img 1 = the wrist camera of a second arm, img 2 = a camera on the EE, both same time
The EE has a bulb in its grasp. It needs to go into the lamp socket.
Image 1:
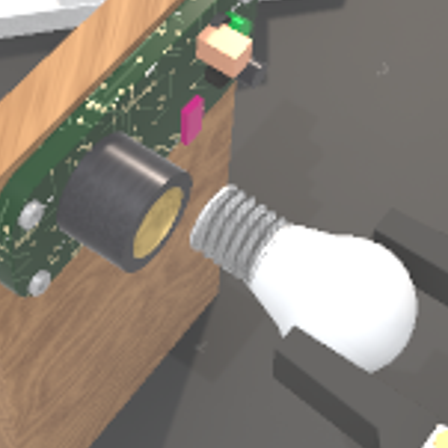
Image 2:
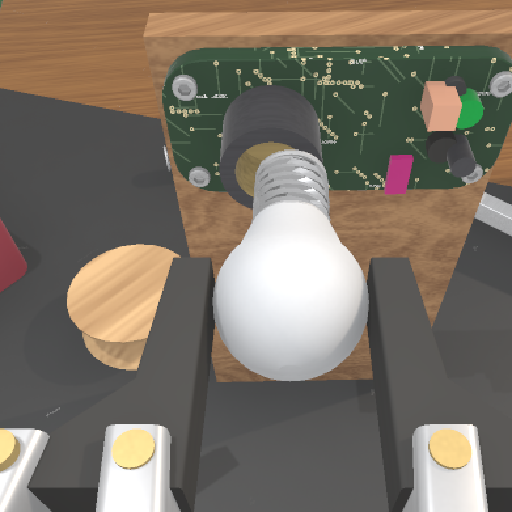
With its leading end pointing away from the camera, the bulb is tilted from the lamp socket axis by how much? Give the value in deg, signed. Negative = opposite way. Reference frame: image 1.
-1

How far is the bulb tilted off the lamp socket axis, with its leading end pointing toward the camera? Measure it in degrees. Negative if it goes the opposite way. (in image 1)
1

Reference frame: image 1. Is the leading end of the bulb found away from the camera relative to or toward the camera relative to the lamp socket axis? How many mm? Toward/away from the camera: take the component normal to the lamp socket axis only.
Toward, 4 mm

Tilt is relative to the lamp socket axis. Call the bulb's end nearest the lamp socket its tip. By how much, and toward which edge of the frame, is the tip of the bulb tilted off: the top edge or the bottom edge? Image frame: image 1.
2° toward the top edge

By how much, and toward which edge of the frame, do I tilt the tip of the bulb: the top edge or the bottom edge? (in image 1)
2° toward the bottom edge

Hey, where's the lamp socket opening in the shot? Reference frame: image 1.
(157, 222)

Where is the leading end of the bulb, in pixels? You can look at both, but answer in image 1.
(211, 215)

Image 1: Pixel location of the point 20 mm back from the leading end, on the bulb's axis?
(301, 276)

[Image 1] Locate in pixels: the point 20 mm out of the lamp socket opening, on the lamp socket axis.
(247, 278)

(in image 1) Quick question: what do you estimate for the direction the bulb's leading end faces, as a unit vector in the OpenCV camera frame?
[-0.80, -0.54, 0.27]

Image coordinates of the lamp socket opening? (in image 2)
(271, 173)

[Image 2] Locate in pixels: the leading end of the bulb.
(291, 177)

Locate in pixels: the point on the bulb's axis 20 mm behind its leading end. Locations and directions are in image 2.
(291, 258)

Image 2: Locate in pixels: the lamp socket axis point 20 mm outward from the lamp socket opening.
(272, 242)

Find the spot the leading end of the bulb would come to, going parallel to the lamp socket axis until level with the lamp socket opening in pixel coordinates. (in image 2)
(290, 148)

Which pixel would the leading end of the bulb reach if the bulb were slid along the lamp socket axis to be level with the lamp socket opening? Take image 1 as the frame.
(170, 190)
